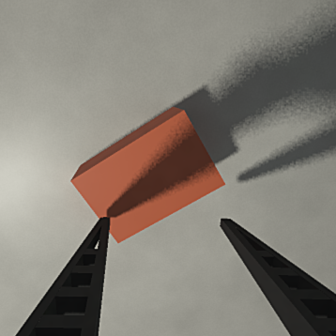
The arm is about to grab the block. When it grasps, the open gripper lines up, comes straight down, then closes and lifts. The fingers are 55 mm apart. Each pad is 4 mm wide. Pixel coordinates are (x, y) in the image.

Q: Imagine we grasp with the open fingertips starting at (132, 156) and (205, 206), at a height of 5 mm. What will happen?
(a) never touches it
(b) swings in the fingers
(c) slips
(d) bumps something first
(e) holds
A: d
